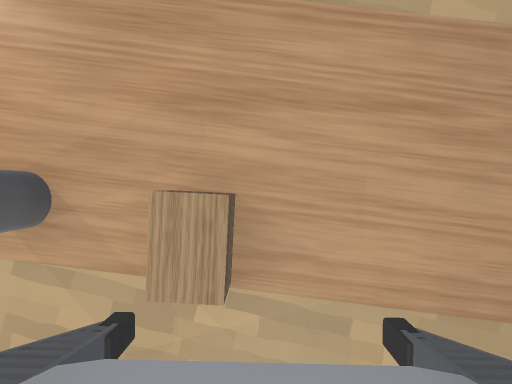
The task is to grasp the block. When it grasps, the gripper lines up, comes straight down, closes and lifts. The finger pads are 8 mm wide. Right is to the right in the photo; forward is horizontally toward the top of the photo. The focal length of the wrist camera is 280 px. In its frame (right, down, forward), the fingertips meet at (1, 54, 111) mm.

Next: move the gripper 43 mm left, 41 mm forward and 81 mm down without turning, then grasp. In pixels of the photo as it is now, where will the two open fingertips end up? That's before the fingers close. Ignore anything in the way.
(125, 208) and (267, 210)

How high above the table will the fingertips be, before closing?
7 mm

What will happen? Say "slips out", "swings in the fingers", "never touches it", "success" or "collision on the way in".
success

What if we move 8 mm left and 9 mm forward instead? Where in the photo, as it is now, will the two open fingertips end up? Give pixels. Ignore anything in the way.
(116, 303) and (362, 308)

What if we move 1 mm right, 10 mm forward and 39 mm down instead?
(168, 271) and (351, 275)

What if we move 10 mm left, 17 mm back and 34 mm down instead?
(145, 325) and (334, 330)

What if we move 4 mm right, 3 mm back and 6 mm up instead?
(139, 340) and (399, 346)

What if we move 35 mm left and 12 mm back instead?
(49, 354) and (293, 360)

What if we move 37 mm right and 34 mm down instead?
(235, 293) and (425, 297)

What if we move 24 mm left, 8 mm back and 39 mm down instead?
(124, 303) and (305, 307)
